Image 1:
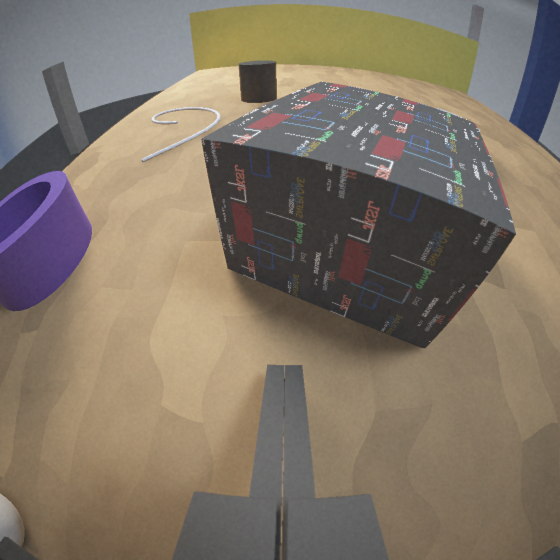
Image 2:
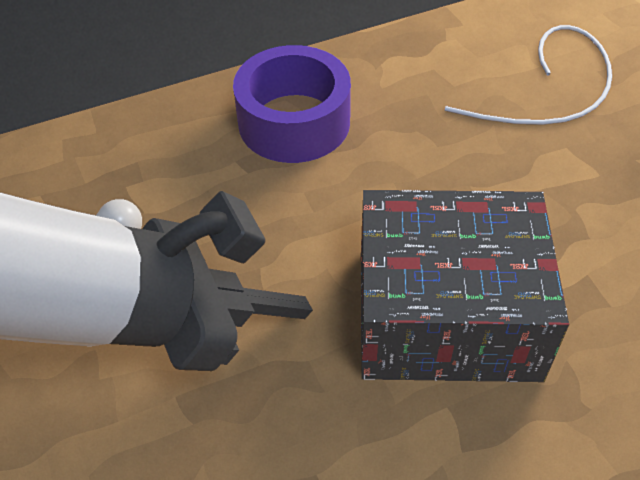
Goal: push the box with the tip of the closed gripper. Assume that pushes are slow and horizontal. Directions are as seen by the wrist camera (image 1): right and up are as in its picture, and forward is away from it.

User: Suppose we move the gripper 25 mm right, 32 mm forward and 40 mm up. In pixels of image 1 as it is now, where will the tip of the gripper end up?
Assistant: (332, 277)

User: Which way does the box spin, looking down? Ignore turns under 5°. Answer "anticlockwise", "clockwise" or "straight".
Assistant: straight

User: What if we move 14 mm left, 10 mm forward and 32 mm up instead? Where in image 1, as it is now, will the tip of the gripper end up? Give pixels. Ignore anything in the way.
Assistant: (251, 296)

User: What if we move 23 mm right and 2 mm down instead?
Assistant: (339, 377)

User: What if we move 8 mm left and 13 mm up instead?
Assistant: (264, 344)
